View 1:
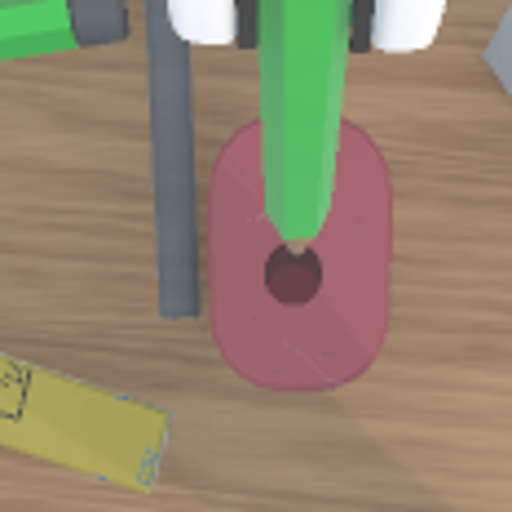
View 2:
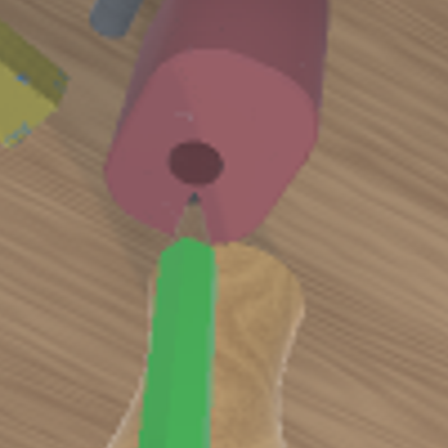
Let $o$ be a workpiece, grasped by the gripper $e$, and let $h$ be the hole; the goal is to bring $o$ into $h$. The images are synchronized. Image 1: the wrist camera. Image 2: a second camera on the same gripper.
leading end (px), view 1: (296, 255)
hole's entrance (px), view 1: (293, 274)
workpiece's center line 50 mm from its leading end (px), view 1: (301, 114)
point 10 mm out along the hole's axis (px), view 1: (293, 267)
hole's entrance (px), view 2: (195, 163)
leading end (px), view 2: (194, 194)
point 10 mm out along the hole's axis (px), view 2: (187, 201)
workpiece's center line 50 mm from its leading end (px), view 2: (179, 391)
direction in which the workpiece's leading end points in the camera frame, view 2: [0.06, -0.48, 0.88]
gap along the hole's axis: 9.7 mm
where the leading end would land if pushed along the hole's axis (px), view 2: (202, 158)
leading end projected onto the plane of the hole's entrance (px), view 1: (296, 262)
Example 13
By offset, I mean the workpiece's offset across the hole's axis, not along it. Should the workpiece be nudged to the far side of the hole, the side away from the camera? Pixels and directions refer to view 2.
Yes
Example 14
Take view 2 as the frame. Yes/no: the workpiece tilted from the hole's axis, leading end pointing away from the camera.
yes
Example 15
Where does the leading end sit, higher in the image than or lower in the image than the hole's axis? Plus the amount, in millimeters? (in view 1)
higher, 1.7 mm
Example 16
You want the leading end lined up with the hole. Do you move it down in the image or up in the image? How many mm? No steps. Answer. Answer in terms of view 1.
down, 1.7 mm
